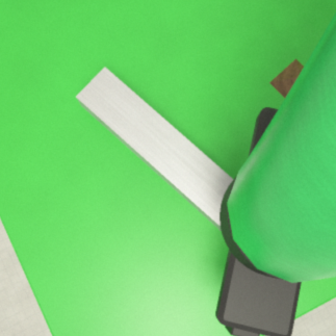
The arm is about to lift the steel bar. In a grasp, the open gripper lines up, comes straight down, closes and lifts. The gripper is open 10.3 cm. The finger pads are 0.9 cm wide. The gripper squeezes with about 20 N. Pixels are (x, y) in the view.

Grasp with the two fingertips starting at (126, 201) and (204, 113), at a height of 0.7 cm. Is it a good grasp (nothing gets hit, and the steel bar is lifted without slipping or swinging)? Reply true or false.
true
